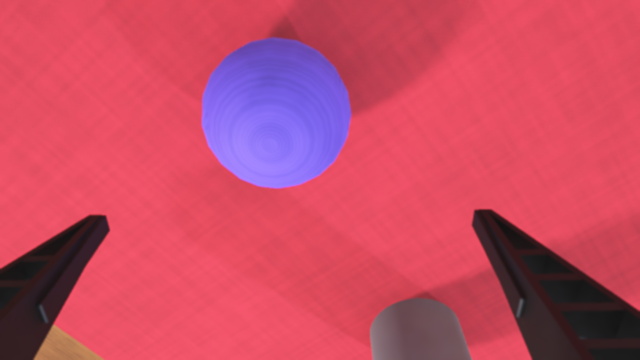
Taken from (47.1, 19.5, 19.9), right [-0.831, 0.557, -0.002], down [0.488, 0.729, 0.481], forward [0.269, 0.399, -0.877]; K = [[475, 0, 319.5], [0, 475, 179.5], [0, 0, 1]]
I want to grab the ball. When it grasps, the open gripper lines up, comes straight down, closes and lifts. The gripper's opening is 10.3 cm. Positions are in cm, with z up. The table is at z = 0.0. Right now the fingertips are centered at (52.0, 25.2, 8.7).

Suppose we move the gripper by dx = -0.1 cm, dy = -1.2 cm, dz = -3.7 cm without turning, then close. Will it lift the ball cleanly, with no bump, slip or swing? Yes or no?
No

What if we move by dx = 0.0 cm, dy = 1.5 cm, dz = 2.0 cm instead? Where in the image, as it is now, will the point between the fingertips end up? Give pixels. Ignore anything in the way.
(318, 303)

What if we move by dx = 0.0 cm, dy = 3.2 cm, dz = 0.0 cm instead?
(350, 291)

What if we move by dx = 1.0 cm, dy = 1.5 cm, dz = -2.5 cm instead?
(297, 223)

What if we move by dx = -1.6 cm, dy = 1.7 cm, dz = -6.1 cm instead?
(355, 147)

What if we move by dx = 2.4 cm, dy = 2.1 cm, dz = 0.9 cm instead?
(261, 324)

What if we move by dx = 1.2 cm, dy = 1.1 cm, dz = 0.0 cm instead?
(278, 264)

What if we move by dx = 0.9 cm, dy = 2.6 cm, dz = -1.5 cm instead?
(315, 262)
